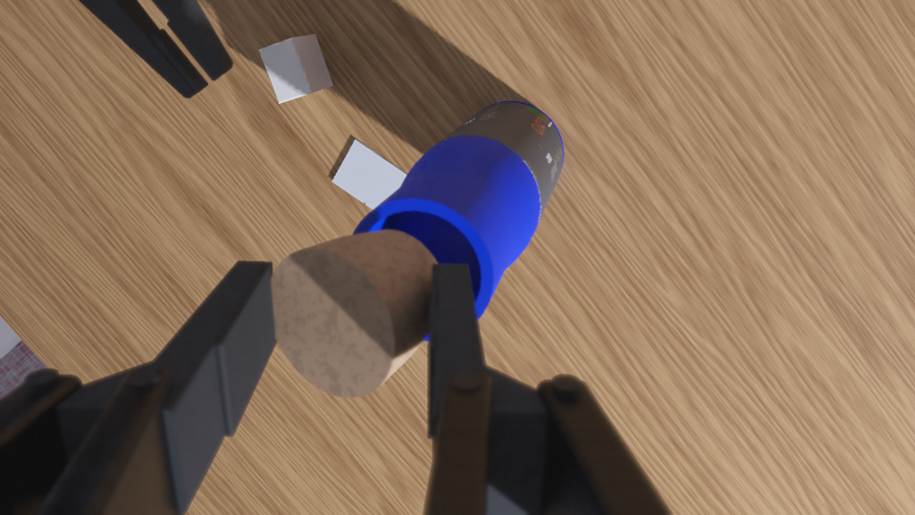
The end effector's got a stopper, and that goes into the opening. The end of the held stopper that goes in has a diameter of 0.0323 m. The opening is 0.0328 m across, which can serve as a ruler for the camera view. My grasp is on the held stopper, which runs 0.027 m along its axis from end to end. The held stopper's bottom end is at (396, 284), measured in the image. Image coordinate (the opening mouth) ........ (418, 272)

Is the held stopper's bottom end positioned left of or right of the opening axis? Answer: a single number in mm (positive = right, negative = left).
-3.0
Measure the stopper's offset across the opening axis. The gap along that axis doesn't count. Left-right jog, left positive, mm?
-3.0 mm
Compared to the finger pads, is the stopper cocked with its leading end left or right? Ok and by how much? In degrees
29.6° right
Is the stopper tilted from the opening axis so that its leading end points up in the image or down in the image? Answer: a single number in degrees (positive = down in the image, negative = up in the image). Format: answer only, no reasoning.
1.0
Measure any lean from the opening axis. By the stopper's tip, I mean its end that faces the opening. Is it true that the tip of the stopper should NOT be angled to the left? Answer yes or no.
no
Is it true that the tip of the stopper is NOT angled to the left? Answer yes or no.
yes
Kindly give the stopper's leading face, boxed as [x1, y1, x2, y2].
[351, 229, 445, 336]
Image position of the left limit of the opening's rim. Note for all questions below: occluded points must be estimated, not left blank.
(357, 266)
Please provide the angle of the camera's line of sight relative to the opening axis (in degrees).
27.9
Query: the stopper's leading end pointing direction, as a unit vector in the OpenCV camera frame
[0.49, -0.29, 0.82]
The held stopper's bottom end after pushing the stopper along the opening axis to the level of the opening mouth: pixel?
(407, 271)
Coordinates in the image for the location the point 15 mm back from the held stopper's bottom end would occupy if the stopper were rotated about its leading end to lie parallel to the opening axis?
(375, 309)
